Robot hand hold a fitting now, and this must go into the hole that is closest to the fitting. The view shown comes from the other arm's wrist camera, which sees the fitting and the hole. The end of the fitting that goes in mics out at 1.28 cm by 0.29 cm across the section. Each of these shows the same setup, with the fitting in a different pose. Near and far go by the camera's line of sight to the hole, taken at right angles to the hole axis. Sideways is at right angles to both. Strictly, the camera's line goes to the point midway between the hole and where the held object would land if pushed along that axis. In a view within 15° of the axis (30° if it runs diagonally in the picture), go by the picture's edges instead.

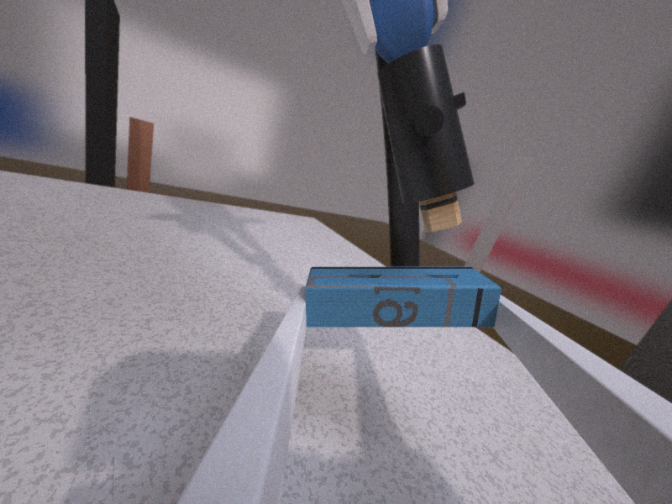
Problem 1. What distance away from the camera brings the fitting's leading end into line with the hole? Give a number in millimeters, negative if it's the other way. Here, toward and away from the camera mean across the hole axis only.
0.0

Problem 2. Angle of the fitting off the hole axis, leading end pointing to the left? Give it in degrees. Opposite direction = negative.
-17

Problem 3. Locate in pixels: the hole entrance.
[443, 276]

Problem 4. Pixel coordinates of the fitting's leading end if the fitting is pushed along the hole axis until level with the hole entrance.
[438, 275]

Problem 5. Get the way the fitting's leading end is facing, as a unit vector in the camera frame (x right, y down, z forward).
[0.30, 0.93, 0.23]

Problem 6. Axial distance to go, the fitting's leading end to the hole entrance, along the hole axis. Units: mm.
18.4 mm

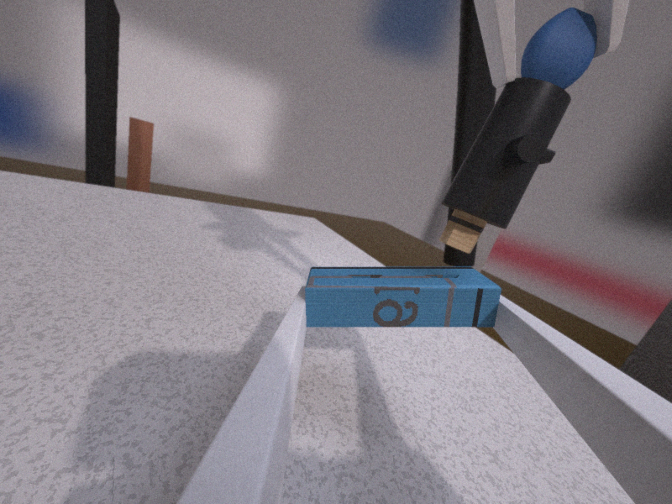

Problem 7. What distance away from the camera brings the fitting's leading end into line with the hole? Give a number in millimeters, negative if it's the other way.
-1.6

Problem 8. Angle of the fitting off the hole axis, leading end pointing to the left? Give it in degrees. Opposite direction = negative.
+19

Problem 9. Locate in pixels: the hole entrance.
[443, 276]

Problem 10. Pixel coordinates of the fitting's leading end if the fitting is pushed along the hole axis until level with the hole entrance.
[452, 276]

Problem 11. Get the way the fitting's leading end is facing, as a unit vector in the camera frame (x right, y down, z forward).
[-0.37, 0.90, 0.23]

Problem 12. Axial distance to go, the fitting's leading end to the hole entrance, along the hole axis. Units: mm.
11.1 mm

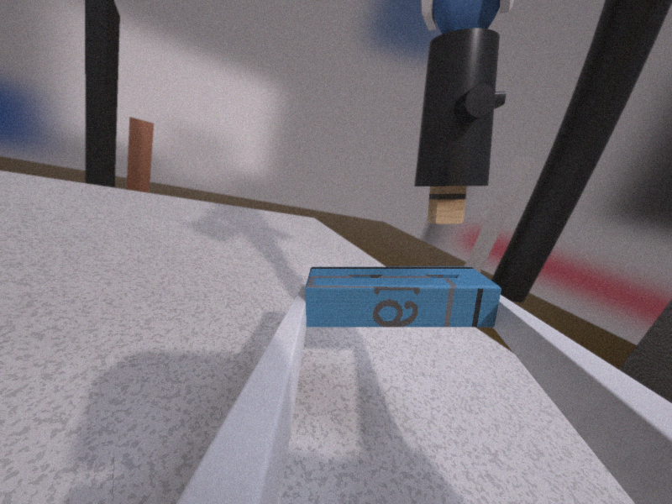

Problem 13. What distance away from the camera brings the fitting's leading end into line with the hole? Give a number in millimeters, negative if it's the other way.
+1.7

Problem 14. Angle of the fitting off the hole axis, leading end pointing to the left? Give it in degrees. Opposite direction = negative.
-1

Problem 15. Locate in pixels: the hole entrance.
[443, 276]

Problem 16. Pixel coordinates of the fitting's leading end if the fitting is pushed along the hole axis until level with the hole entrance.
[440, 277]

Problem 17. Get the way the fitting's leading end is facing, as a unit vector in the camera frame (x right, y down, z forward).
[0.01, 0.97, 0.24]

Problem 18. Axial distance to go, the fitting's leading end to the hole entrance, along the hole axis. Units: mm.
20.5 mm

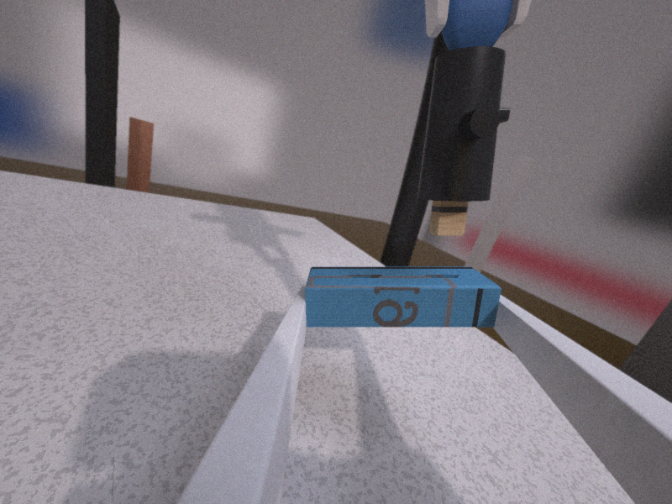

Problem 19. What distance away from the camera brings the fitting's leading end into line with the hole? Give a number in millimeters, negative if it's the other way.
0.0

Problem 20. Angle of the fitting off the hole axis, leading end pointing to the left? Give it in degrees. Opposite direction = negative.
0

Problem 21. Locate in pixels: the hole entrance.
[443, 276]

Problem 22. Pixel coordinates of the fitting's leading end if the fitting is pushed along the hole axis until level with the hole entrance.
[443, 276]

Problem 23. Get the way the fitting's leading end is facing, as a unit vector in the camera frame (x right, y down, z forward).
[0.00, 0.96, 0.28]

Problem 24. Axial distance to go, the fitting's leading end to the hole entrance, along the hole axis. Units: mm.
16.1 mm

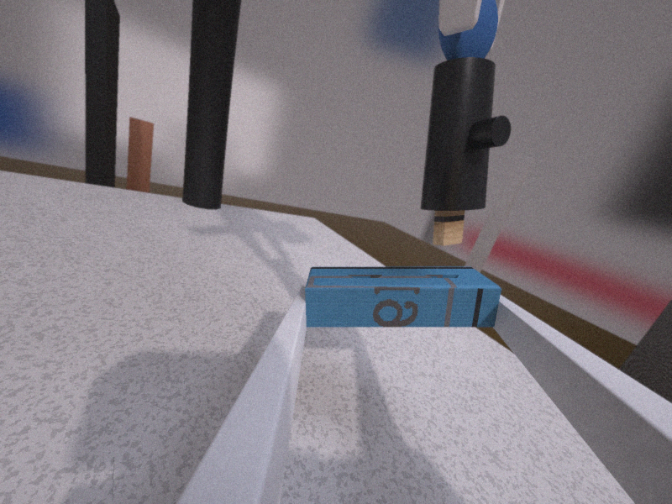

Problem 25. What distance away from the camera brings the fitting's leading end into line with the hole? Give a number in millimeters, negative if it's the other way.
+1.5

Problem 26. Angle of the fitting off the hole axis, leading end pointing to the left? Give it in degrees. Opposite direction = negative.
-2

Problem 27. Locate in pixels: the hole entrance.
[443, 276]

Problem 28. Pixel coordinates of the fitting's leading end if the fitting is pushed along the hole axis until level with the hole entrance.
[445, 278]

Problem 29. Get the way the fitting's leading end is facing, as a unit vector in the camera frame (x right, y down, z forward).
[0.02, 0.97, 0.25]

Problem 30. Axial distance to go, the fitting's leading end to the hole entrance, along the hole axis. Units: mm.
13.2 mm
